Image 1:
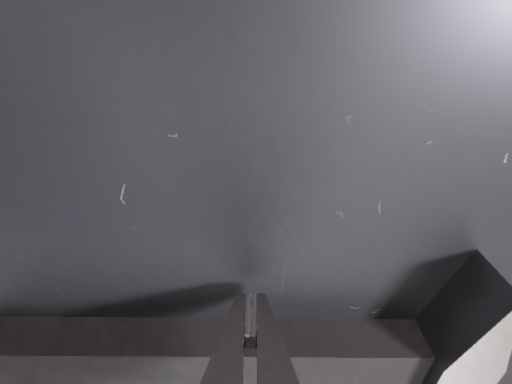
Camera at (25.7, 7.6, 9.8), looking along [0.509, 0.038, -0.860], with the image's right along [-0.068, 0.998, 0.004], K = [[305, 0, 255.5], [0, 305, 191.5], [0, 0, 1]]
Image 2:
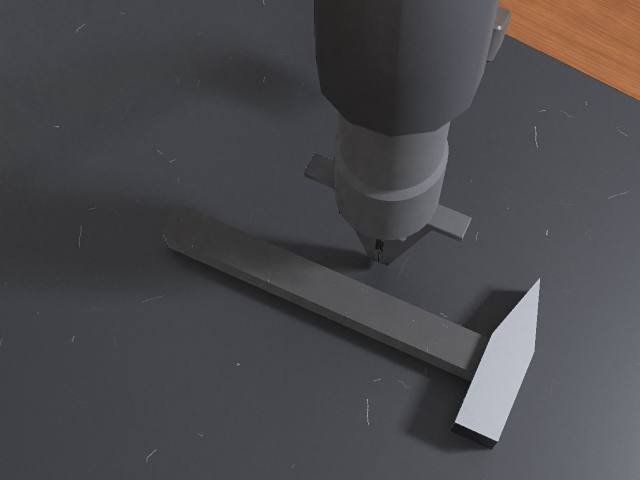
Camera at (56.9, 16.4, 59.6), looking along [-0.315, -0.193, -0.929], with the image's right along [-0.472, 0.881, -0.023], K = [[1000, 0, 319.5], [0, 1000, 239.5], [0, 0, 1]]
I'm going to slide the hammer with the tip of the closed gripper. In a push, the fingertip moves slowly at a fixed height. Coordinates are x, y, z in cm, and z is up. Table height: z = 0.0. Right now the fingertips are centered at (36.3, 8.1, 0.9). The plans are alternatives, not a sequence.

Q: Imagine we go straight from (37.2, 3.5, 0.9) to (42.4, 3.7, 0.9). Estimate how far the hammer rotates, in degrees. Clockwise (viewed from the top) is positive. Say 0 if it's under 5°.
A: -16

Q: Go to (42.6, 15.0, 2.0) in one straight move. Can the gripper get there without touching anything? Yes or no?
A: No

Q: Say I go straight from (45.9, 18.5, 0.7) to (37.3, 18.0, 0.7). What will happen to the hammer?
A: It slides, and turns counterclockwise by about 20° (seen from above).

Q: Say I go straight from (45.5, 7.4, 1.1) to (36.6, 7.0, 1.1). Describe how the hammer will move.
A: It slides, and turns clockwise by about 25° (seen from above).

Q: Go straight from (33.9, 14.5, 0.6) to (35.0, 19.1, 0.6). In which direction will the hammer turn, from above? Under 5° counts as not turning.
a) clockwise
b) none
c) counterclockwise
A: a

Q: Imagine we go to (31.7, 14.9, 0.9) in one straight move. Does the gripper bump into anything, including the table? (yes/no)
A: no

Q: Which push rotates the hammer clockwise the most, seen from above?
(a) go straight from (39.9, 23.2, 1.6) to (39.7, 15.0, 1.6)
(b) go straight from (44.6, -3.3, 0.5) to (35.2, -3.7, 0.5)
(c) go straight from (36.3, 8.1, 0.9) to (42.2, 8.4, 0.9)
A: (b)

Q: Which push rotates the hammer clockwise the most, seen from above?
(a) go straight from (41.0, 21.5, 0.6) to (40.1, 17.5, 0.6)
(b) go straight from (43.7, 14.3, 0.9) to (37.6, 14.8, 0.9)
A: (b)

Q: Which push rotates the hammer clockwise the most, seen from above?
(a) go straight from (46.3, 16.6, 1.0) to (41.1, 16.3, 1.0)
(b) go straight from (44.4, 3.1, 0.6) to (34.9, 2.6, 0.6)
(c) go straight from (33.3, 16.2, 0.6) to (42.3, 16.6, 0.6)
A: (b)

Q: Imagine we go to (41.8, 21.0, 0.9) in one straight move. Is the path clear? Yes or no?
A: No
